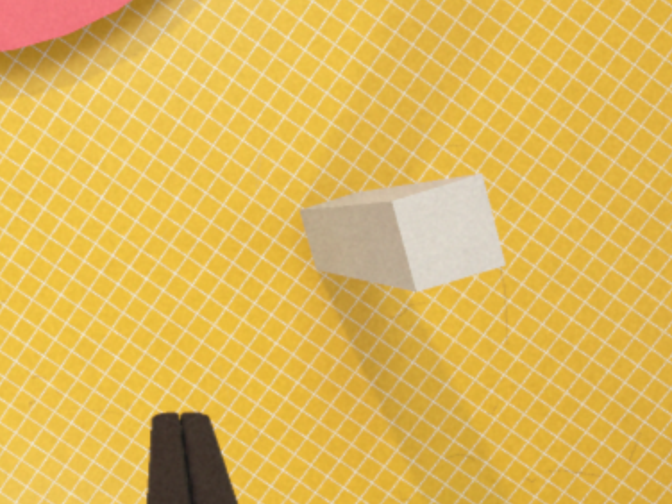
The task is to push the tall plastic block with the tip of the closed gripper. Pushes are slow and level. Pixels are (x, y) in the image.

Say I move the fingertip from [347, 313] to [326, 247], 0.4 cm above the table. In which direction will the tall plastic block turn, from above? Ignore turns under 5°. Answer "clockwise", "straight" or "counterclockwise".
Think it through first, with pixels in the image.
In the image, it goes mostly up.
The center of mass is at [381, 232]. Projected to the push's height, it's at [339, 231].
The push's line passes left of the center of mass.
Pushing up, left of the center of mass, turns it clockwise.
Answer: clockwise
